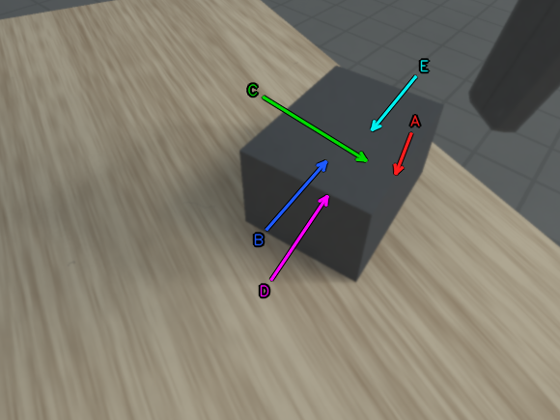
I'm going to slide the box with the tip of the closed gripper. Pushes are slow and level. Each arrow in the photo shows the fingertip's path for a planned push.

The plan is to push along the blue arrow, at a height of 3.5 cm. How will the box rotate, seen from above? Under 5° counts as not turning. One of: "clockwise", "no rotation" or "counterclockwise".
no rotation
